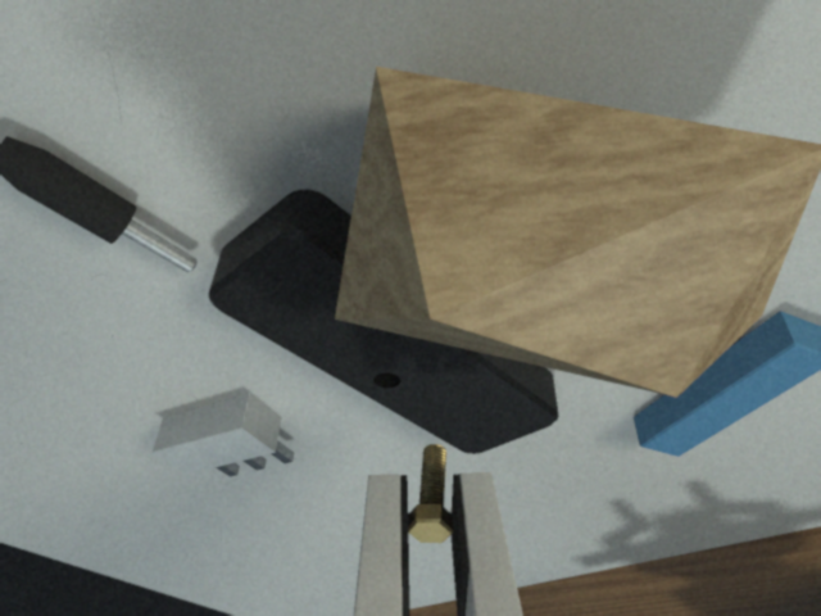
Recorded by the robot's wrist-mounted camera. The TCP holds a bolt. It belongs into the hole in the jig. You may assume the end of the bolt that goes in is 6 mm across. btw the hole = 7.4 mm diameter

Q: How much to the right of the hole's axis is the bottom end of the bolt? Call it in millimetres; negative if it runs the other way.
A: 12.8
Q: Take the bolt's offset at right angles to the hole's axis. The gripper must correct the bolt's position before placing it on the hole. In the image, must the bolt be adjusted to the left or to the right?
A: To the left
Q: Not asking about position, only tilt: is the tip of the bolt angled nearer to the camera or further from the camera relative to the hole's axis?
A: Further
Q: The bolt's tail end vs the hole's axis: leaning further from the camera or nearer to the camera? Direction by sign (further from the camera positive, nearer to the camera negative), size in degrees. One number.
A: -9.0
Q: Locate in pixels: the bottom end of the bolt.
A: (434, 450)
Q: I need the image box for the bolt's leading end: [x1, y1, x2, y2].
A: [423, 443, 446, 457]
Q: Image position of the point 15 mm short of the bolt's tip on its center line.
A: (431, 504)
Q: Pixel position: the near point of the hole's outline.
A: (386, 372)
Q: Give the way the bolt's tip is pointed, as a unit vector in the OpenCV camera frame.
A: [0.07, -0.65, 0.76]
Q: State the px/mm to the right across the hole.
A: 3.7
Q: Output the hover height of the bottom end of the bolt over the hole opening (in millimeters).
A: 20.4
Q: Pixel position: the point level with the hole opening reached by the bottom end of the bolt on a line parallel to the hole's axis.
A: (435, 381)
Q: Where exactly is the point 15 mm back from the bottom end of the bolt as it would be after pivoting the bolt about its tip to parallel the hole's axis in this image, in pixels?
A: (434, 509)
